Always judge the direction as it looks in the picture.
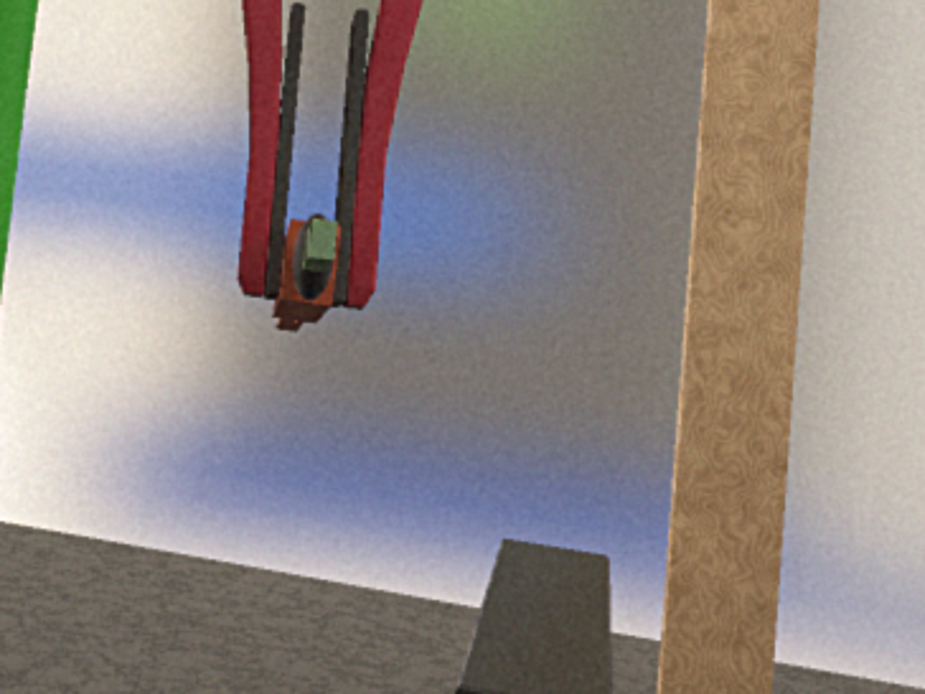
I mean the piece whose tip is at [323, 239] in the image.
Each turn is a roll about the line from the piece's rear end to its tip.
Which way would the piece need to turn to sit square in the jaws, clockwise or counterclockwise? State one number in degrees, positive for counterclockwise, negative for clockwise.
2
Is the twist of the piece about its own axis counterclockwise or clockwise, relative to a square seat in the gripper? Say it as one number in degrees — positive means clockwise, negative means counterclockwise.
2
